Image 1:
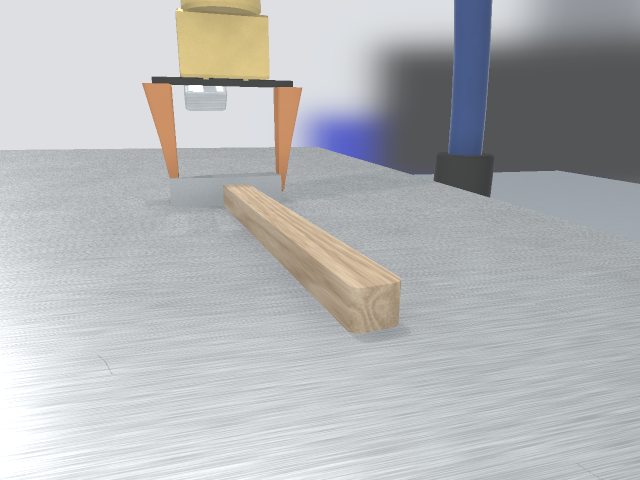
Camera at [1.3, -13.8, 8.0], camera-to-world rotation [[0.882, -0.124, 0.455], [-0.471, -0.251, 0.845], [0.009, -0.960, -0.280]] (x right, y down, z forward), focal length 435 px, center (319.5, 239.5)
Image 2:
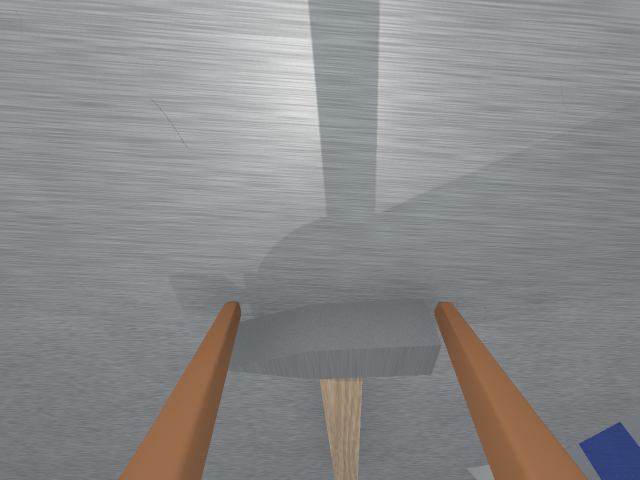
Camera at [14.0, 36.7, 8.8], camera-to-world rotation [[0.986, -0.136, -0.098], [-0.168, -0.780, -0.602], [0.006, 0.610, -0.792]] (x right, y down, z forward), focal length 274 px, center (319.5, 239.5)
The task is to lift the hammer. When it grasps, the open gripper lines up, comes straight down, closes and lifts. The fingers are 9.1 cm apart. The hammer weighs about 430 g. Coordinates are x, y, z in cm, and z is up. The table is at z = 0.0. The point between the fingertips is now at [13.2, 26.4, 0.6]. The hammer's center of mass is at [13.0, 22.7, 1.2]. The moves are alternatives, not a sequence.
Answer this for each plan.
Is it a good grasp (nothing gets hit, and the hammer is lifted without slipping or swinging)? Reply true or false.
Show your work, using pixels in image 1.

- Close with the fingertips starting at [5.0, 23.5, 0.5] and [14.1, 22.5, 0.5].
Open fingertips: [143, 207] and [253, 200]
Their height above the table: 0.5 cm
Way in: clear.
The fingers overlap it by 1.4 cm from their tips.
Width at the pads: 2.1 cm
Once gripped, the pads press on it head-on.
Weight: about 430 g
Center of mass: [241, 193], 0.3 cm horizontally from the middle of where it's gripped
The pads can hold that.
Answer: true

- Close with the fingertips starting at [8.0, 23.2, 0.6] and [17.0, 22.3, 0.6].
Open fingertips: [181, 203] and [285, 196]
Their height above the table: 0.6 cm
Way in: clear.
The fingers overlap it by 1.2 cm from their tips.
Width at the pads: 2.1 cm
Once gripped, the pads press on it head-on.
Weight: about 430 g
Center of mass: [241, 193], 0.2 cm horizontally from the middle of where it's gripped
The pads can hold that.
Answer: true
